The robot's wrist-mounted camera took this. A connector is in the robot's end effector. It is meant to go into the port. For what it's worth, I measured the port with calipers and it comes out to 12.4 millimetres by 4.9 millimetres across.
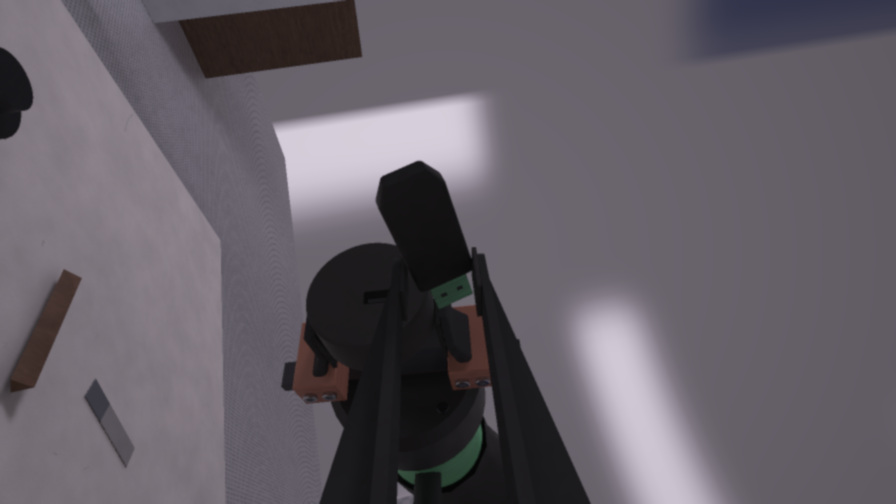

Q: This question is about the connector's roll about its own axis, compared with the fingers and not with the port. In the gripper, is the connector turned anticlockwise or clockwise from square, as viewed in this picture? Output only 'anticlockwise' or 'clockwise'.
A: anticlockwise
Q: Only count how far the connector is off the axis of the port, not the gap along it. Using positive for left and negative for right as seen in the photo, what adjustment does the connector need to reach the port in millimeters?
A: +22.2 mm
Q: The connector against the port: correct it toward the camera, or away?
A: away
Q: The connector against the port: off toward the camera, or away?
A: toward the camera
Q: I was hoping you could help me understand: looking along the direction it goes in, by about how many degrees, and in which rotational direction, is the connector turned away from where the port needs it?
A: 18° counterclockwise
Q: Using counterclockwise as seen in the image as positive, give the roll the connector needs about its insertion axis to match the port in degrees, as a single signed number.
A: -18
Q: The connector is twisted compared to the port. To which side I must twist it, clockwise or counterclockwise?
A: Clockwise
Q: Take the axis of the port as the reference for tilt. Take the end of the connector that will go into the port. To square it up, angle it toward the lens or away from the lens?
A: Away from the lens
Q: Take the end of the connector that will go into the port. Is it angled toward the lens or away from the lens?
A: Toward the lens
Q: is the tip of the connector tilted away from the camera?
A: no
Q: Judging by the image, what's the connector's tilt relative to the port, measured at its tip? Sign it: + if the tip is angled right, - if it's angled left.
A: 6°
